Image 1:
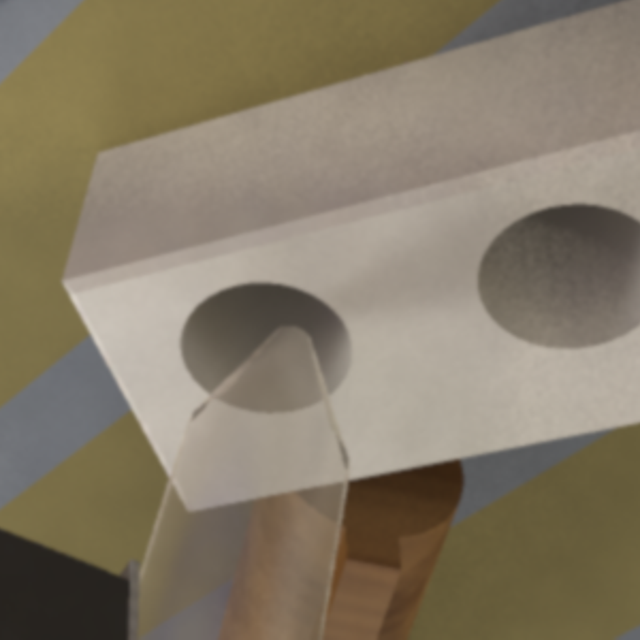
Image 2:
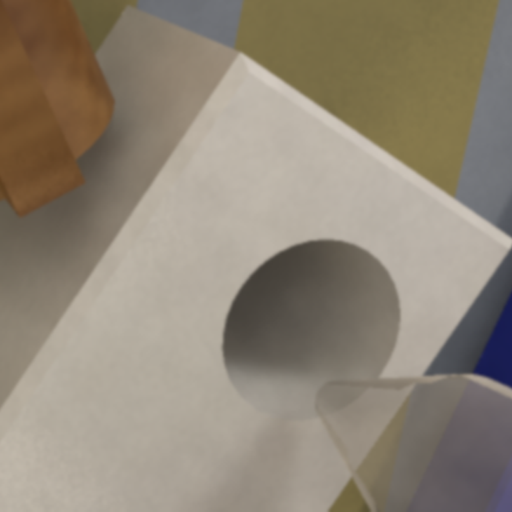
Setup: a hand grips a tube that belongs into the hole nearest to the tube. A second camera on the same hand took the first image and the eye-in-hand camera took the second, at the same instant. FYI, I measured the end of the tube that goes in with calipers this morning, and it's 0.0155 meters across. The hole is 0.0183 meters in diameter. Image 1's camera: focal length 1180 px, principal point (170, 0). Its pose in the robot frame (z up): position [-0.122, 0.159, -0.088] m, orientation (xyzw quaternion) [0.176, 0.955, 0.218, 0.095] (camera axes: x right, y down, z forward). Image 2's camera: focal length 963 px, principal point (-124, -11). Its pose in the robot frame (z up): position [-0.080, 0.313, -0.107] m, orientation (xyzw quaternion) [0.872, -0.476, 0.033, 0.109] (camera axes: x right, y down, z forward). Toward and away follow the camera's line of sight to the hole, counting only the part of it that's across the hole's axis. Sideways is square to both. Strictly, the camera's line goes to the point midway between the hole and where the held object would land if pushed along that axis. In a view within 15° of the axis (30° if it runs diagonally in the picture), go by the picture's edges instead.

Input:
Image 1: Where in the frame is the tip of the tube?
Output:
(292, 339)
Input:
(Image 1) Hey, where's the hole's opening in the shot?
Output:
(265, 350)
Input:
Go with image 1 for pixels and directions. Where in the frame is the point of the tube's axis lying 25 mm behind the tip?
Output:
(240, 561)
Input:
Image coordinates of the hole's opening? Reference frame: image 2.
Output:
(312, 331)
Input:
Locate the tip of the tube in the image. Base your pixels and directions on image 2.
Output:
(332, 401)
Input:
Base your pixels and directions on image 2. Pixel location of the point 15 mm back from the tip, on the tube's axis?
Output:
(469, 481)
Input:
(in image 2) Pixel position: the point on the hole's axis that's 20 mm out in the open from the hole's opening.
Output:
(476, 467)
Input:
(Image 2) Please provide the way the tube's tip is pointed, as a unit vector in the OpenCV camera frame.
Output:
[-0.24, 0.01, 0.97]
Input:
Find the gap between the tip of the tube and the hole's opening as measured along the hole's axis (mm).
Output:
3.1 mm
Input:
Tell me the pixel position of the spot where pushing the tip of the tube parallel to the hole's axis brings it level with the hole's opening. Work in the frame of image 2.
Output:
(312, 382)
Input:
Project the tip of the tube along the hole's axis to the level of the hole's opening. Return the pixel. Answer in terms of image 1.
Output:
(292, 318)
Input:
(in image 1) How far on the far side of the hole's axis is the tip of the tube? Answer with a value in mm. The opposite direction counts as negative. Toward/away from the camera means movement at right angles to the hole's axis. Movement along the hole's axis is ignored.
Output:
-4.5
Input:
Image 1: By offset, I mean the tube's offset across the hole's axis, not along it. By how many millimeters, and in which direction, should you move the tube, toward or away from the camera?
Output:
4.5 mm away from the camera
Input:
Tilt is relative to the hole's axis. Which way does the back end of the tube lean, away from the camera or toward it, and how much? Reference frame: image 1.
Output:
Away from the camera, 5 degrees.
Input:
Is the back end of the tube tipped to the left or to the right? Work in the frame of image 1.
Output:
left
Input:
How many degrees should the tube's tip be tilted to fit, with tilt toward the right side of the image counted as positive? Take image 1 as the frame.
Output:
-9°
